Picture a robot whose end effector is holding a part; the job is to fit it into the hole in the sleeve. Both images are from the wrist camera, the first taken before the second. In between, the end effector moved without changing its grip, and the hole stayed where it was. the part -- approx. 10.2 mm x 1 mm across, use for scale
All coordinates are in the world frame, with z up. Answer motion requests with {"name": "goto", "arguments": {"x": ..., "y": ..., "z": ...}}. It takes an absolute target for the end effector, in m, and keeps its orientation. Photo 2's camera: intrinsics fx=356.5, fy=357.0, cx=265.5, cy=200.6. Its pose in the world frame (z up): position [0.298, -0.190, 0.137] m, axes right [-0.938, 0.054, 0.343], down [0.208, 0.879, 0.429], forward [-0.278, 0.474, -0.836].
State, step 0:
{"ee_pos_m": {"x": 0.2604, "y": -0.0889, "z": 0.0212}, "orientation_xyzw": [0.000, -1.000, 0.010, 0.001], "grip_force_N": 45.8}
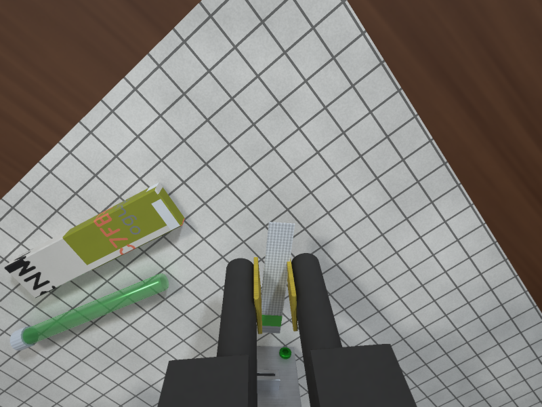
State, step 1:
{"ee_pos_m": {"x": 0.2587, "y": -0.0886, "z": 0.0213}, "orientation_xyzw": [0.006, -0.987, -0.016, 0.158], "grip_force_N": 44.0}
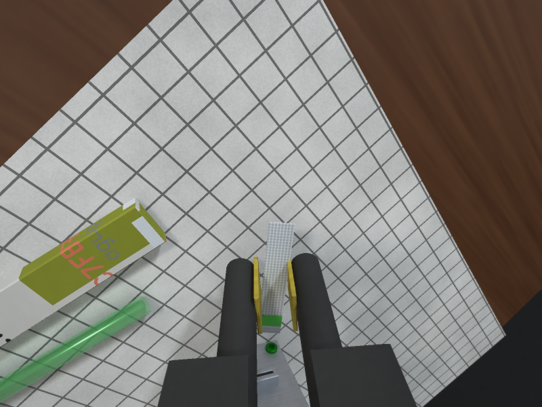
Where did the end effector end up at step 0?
{"x": 0.2604, "y": -0.0889, "z": 0.0212}

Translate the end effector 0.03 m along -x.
{"name": "goto", "arguments": {"x": 0.2287, "y": -0.0886, "z": 0.0213}}
